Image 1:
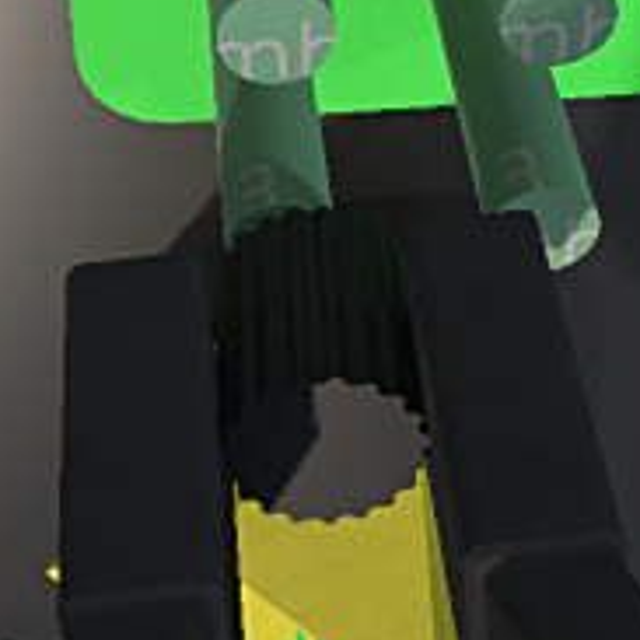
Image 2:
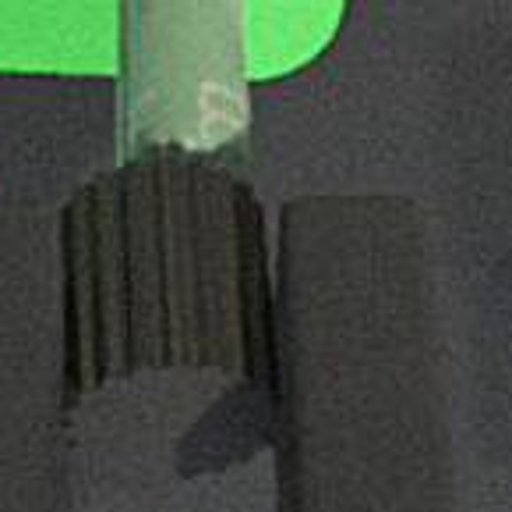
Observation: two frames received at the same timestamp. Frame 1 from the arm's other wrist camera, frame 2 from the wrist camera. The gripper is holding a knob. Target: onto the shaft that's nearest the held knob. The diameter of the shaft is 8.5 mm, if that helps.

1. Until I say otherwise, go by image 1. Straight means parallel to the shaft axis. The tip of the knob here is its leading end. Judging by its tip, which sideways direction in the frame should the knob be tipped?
Left
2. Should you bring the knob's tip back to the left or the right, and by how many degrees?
The left, 2.4°
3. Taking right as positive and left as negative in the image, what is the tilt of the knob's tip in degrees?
2.4°
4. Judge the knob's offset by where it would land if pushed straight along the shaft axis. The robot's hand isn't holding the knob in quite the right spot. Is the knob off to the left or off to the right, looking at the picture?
It's off to the right.
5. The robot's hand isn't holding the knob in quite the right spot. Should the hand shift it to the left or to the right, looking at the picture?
It should shift it to the left.
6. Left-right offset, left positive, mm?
-2.0 mm
